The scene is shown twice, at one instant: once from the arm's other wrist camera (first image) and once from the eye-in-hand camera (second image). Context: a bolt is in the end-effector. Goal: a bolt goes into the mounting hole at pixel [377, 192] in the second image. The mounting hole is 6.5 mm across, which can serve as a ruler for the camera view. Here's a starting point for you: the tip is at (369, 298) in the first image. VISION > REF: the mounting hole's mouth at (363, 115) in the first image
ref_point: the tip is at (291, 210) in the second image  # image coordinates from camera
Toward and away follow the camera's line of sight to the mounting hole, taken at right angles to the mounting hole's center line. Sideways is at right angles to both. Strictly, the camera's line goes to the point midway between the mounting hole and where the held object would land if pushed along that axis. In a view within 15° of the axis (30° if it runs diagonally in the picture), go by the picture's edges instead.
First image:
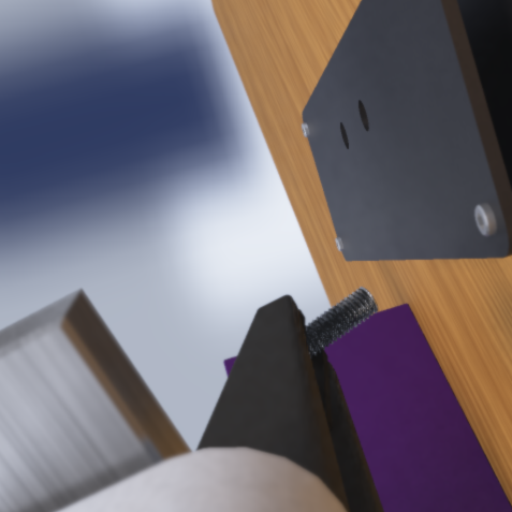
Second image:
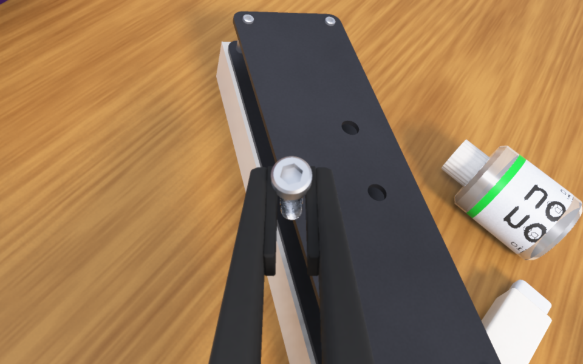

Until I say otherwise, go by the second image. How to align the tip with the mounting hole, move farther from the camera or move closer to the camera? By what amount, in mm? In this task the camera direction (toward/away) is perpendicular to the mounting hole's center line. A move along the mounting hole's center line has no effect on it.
30.4 mm farther

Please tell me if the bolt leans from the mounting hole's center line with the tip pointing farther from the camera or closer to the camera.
farther

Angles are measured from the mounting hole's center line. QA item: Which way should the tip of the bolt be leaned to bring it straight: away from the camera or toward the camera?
The tip should be leaned 18° toward the camera.

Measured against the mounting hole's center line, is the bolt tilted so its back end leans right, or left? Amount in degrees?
5 degrees left

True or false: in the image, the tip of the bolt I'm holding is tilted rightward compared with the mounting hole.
True

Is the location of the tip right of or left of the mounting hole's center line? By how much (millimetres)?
19.0 mm left

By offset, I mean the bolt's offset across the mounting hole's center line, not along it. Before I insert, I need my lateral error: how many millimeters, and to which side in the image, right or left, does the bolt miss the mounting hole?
19.0 mm, left
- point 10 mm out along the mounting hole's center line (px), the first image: (316, 129)
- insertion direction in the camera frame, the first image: [0.95, -0.29, 0.09]
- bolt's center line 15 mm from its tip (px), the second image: (291, 190)
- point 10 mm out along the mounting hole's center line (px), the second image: (389, 175)
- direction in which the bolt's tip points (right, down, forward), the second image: [0.00, 0.37, 0.93]
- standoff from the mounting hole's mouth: 10.7 mm
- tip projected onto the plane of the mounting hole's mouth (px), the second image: (282, 228)
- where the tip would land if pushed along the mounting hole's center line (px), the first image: (422, 282)

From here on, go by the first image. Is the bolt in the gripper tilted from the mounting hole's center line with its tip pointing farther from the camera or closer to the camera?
farther

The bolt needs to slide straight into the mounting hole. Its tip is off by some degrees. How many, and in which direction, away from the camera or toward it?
10 degrees, away from the camera.
